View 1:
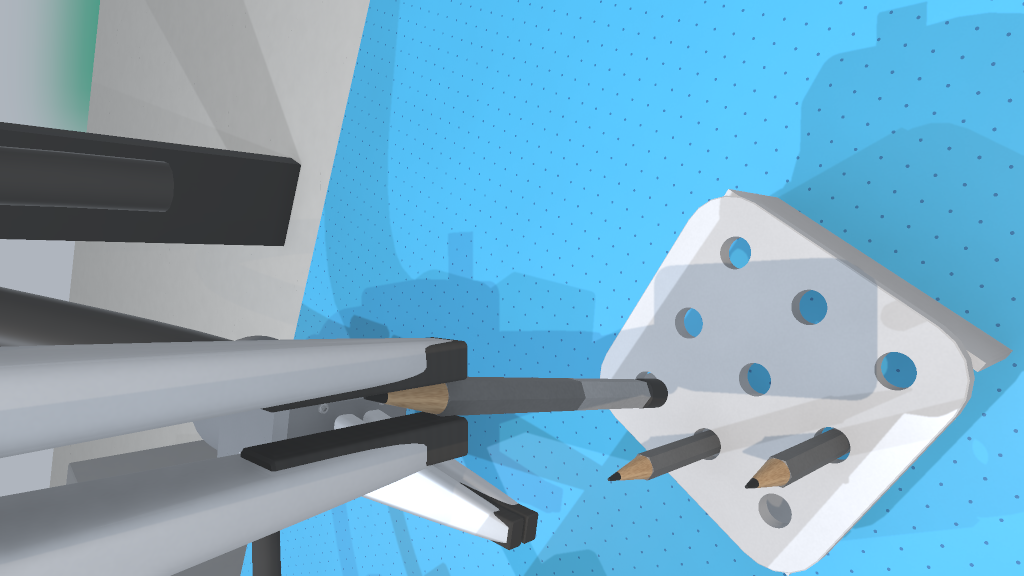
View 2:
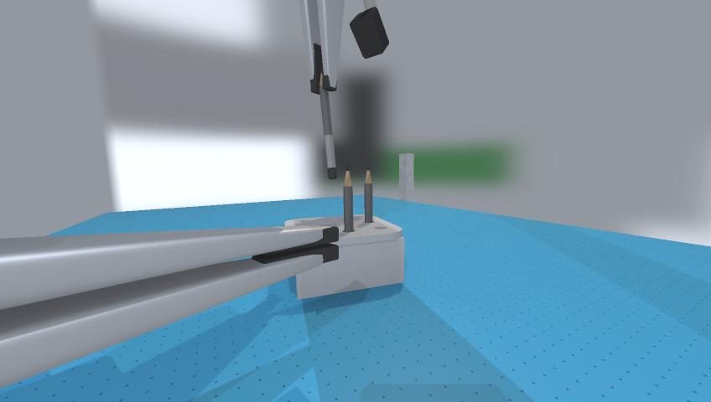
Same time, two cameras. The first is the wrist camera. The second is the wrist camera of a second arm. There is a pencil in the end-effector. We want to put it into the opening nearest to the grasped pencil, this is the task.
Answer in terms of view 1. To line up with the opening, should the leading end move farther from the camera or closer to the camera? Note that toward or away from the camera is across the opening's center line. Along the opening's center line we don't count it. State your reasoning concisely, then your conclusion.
View 1: leading end at (657, 393), opening at (754, 379)
View 2: leading end at (332, 179), opening at (340, 224)
Let g be the gap along the axis, d the offset away from view 1's camera, and s the offset downward in view 1
s ≈ -2.8 mm
In view 1 it looks 25.2 mm out along the axis: 0.44 g + 0.9 d + 0.01 s = 25.2
In view 2 it looks 39.2 mm out along the axis: 0.98 g - 0.19 d - 0.07 s = 39.2
Solving: g = 41.3 mm, d = 7.8 mm
So: Closer
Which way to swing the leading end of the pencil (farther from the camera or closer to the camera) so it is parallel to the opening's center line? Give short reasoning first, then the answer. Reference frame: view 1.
If it were straight, the pencil would be seen about 34° from end-on
It's seen about 31° from end-on
Its tail end leans 34 - 31 = 3° closer to the camera, so its leading end points farther from the camera
So: Closer
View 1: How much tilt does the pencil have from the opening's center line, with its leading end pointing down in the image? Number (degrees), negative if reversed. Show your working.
Leading end at (657, 393)
50 mm back along its center line: (537, 394)
If it were straight, that would be at (531, 422)
The difference has a component of 25.1 px up in the image
At about 4.65 px/mm, that's 25.1 / 4.65 = 5.4 mm
Its tail end leans asin(5.4 / 50) = 6° that way, so its leading end points down in the image
So: 6
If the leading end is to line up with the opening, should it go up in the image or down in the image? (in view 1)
Down
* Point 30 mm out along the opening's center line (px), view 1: (705, 392)
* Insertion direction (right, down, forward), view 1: [0.70, -0.02, 0.71]
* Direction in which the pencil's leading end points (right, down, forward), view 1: [0.67, 0.10, 0.73]
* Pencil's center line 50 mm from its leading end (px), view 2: (326, 121)
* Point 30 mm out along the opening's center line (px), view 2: (339, 191)
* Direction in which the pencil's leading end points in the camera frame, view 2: [0.10, 0.99, 0.02]
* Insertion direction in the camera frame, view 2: [0.02, 0.99, 0.12]
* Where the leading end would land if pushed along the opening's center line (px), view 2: (334, 225)
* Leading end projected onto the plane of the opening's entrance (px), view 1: (729, 376)
